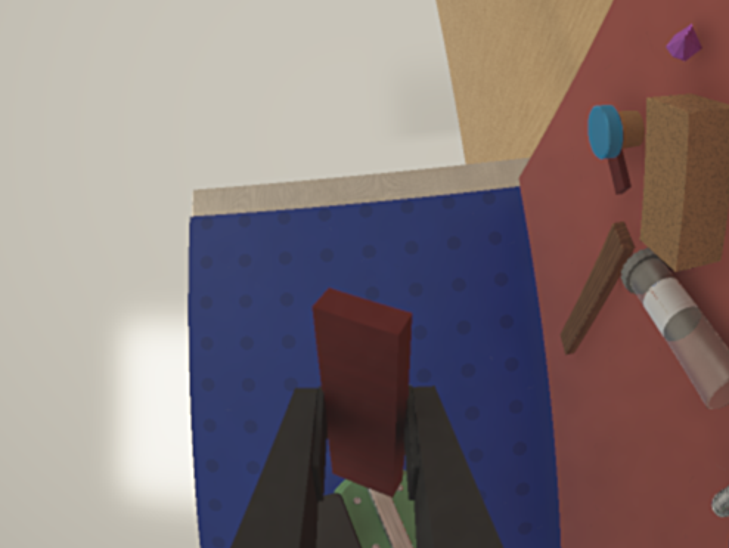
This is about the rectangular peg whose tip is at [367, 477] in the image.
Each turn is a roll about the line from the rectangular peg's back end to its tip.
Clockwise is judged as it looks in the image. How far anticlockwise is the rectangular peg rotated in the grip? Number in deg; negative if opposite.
-27
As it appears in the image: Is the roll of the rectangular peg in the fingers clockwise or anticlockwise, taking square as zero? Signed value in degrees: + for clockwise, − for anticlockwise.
27
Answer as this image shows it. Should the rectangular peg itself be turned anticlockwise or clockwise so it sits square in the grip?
anticlockwise
